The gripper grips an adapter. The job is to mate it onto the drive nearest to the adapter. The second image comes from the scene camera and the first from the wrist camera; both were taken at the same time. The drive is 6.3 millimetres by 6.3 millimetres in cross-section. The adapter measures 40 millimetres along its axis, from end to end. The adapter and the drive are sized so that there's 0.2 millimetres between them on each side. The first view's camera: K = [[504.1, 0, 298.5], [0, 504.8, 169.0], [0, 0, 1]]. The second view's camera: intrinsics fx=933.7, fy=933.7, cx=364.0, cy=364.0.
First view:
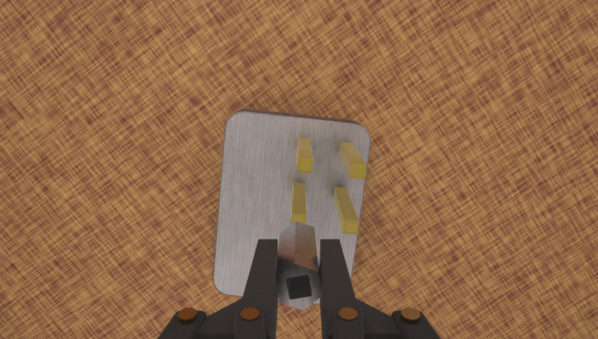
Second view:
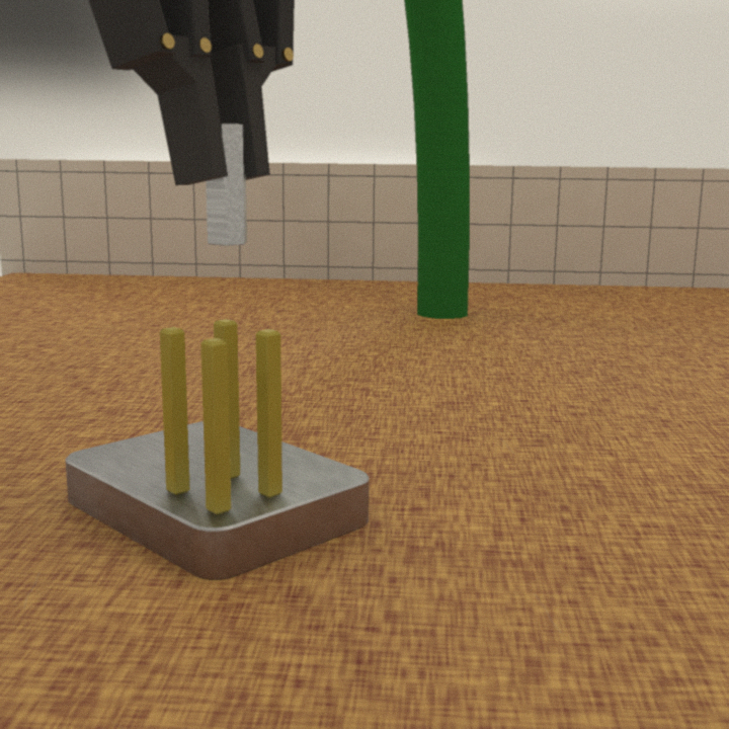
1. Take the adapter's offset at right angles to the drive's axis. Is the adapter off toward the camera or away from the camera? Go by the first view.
toward the camera
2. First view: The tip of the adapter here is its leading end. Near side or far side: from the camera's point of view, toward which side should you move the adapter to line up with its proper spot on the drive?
Far side
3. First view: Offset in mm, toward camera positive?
2.4 mm
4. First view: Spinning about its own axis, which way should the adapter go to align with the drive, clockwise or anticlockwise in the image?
It should go clockwise.
